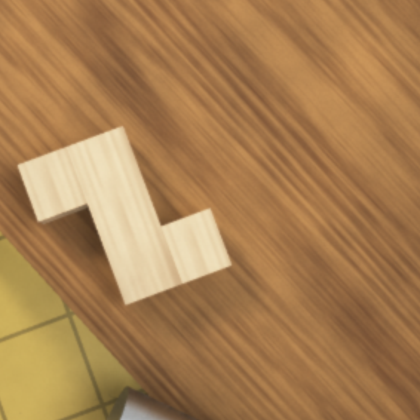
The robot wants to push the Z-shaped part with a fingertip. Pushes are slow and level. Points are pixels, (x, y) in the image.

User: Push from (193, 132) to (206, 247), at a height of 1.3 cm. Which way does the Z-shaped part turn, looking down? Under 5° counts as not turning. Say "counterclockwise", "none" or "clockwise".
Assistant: clockwise
